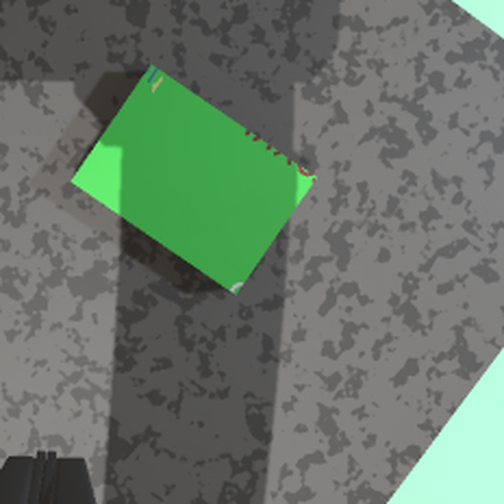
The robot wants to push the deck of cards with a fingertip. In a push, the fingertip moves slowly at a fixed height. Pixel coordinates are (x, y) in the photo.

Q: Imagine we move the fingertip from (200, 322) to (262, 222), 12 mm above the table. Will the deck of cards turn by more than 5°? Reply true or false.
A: true
